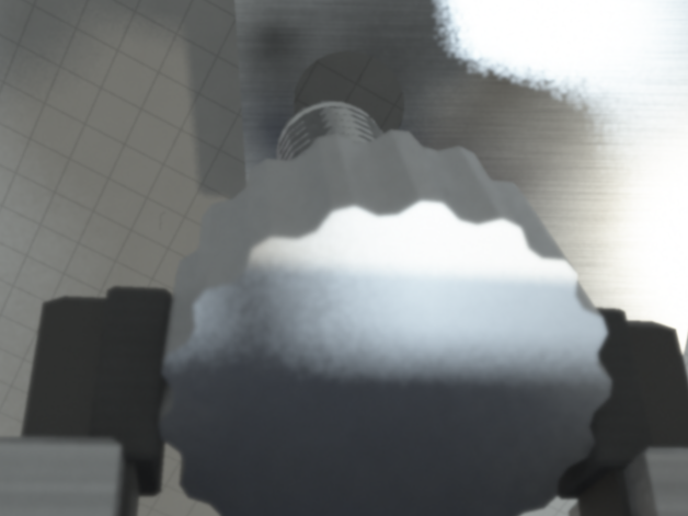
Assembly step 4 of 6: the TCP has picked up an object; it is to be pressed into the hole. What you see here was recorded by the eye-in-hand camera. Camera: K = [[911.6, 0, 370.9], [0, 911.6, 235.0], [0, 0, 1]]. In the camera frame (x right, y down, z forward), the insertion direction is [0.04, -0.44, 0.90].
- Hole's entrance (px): (348, 105)
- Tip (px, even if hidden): (330, 152)
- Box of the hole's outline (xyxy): [293, 51, 403, 157]
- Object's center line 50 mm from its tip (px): (363, 292)
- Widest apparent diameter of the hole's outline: 111 px
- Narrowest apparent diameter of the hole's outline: 106 px
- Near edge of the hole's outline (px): (359, 52)
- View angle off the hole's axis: 18.3°
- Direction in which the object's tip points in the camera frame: [-0.12, -0.44, 0.89]
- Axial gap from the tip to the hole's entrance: 10 mm
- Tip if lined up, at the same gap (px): (345, 124)
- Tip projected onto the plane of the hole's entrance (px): (335, 132)
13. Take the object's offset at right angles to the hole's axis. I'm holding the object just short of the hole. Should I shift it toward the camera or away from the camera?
I should shift it toward the camera.
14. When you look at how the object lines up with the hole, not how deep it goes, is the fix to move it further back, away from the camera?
No
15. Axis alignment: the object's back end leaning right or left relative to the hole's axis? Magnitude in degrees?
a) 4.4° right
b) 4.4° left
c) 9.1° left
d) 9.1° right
d
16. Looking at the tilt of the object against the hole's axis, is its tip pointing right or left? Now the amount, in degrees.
Left, 9.1°
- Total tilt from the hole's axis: 9.2°
